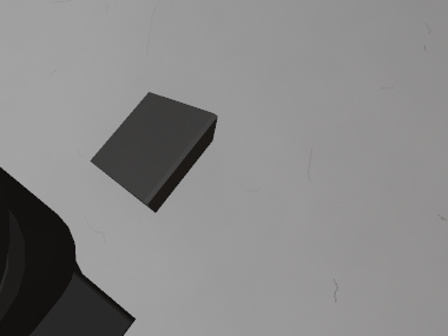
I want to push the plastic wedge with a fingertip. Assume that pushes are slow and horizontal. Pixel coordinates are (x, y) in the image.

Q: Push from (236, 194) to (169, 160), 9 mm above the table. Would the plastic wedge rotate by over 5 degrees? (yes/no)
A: no
